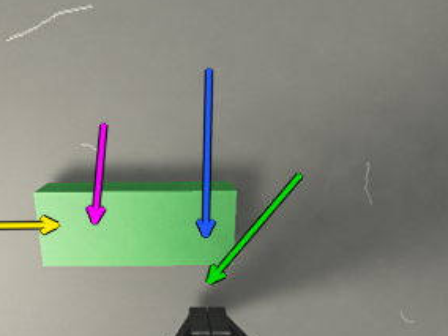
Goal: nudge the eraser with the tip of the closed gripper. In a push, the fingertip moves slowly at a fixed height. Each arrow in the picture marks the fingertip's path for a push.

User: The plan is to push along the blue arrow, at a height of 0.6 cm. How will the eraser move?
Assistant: It slides, and turns clockwise by about 30° (seen from above).
